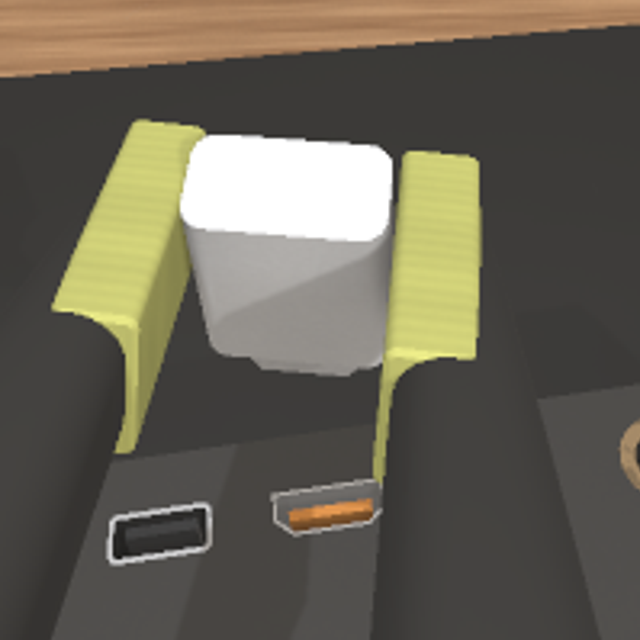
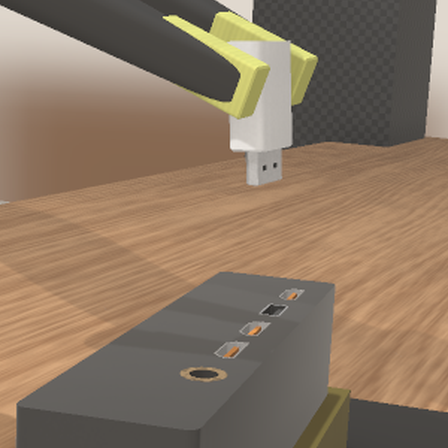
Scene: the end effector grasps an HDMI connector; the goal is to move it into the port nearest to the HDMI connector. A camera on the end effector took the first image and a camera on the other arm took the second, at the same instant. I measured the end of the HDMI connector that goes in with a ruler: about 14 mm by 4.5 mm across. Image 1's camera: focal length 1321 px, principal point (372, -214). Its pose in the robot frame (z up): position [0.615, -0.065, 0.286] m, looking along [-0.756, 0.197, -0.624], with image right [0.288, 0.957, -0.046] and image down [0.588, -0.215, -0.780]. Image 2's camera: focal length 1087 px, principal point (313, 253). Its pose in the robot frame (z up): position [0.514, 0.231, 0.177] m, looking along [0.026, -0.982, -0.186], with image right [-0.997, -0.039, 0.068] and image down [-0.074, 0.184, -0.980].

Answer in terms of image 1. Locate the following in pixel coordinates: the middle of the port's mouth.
(329, 507)
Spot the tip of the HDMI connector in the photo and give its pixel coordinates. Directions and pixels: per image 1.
(306, 354)
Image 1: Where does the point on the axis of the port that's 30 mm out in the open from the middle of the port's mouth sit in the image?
(313, 397)
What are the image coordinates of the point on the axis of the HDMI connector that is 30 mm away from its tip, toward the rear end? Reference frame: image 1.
(291, 222)
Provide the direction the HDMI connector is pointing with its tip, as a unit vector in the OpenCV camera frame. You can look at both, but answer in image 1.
[0.02, 0.73, 0.68]
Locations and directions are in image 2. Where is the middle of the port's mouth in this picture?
(254, 328)
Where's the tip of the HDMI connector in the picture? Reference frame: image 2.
(262, 182)
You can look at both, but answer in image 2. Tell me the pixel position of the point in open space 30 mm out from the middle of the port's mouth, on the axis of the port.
(260, 220)
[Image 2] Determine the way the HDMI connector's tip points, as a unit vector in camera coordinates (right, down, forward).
[0.02, 0.98, 0.19]
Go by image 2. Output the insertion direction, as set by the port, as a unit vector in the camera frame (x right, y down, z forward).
[-0.07, 0.98, 0.19]
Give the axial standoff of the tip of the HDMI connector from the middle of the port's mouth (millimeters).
40.2 mm
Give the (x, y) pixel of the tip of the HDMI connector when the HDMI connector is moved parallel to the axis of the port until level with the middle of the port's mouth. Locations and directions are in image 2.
(254, 328)
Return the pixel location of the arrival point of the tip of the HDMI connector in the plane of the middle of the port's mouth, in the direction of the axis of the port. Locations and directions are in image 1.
(329, 507)
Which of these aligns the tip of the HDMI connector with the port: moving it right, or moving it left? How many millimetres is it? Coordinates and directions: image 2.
0.0 mm
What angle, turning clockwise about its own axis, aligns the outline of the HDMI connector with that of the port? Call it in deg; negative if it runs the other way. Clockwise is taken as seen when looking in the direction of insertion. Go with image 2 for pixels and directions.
-13
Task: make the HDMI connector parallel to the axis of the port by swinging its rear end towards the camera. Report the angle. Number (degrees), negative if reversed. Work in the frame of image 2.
0
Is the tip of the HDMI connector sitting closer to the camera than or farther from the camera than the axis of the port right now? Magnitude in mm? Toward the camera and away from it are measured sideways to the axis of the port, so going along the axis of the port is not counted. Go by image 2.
0.0 mm
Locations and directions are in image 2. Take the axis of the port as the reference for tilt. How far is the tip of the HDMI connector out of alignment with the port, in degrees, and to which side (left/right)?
5 degrees, right
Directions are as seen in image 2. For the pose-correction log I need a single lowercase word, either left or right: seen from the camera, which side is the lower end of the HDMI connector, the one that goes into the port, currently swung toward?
right
